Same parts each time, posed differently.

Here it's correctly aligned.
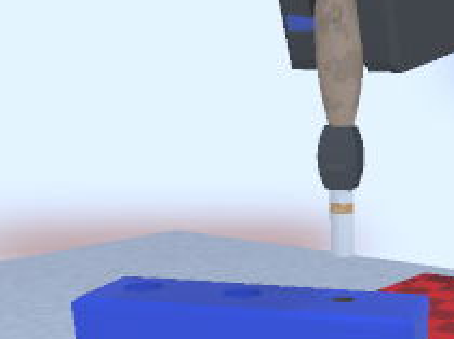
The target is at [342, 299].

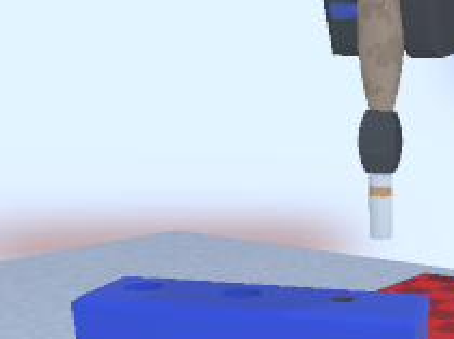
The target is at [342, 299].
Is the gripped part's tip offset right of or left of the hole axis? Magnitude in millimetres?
Right, 7.7 mm
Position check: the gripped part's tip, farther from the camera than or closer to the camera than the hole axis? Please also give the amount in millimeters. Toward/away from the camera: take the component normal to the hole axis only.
Farther, 3.6 mm
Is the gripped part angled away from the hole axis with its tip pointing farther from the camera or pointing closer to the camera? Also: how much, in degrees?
Closer, 1°
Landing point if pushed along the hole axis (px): [380, 295]

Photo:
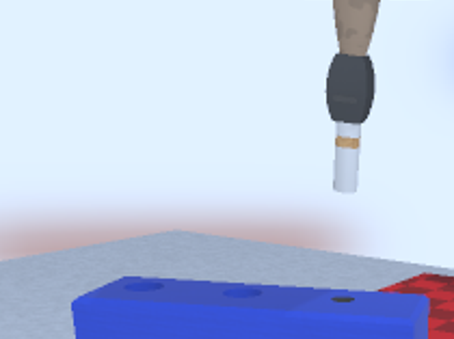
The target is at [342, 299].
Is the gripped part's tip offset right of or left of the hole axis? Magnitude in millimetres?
Right, 0.6 mm
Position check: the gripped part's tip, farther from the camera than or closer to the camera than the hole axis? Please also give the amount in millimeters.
Closer, 0.8 mm
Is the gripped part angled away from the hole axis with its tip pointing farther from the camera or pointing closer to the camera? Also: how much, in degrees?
Farther, 5°
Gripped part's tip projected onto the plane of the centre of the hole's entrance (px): [346, 300]
